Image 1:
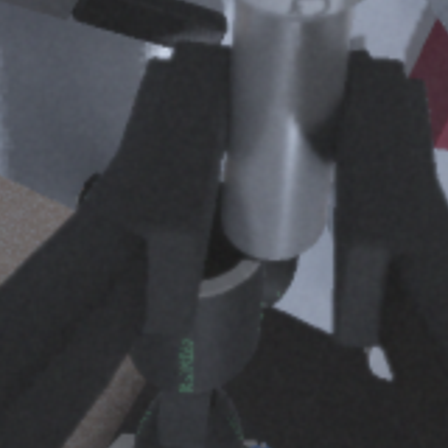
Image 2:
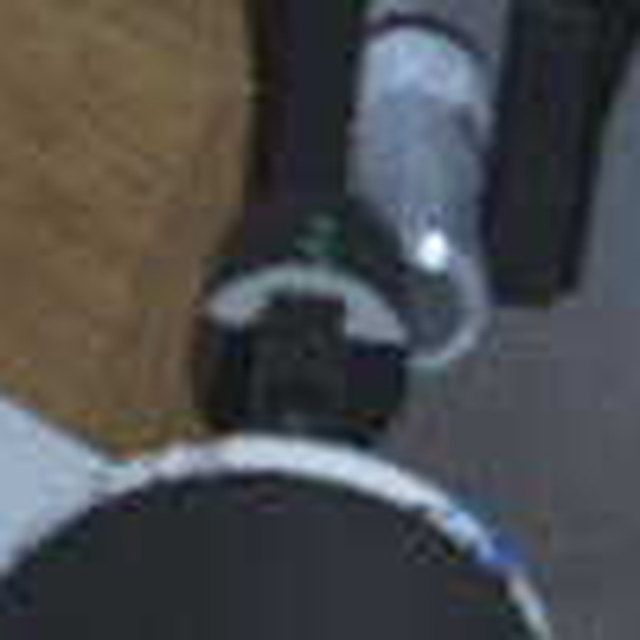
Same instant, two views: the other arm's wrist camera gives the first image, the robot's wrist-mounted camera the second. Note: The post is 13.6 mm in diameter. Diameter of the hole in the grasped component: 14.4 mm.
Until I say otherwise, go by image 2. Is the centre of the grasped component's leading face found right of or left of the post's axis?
left
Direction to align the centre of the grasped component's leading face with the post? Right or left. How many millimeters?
9 mm right
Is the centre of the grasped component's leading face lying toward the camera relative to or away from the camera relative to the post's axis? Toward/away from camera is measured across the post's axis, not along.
toward
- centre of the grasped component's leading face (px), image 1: (198, 232)
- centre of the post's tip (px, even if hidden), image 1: (273, 225)
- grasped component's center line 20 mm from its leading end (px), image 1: (193, 332)
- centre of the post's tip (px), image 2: (412, 310)
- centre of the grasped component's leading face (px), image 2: (309, 281)
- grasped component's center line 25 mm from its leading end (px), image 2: (295, 402)
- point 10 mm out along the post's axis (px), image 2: (412, 356)
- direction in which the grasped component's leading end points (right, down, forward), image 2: [-0.02, -0.37, 0.93]
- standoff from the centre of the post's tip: 0 mm
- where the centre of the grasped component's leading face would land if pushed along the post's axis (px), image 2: (309, 280)
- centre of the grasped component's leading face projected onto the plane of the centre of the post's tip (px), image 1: (198, 231)
